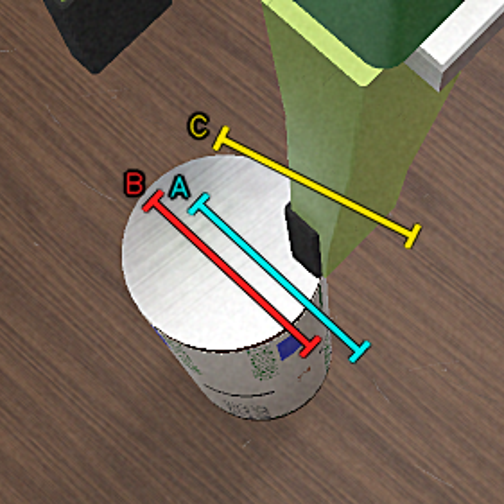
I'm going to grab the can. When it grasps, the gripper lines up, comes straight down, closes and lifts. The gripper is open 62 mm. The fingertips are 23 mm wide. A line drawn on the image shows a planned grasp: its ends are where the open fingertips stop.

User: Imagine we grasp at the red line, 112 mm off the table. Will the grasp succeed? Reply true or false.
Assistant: true
